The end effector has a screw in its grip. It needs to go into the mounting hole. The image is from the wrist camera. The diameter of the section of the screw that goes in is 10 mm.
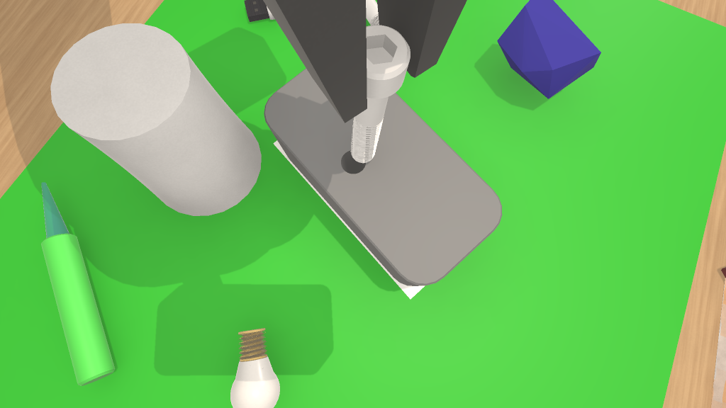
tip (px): (362, 152)
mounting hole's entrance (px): (353, 161)
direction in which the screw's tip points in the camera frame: [-0.06, 0.25, 0.97]
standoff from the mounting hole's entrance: 3 mm
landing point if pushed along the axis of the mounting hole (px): (362, 155)
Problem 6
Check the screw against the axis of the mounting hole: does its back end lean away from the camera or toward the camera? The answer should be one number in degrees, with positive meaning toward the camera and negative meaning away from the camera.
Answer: -1
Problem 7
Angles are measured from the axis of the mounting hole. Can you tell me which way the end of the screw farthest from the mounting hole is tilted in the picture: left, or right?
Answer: Right
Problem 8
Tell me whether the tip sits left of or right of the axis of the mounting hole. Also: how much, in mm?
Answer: right, 4 mm
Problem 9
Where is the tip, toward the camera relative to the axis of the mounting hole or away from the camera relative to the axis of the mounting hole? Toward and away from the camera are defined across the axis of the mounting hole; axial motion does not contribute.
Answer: away
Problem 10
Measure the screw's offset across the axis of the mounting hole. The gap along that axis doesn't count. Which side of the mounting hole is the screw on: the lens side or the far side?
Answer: the far side
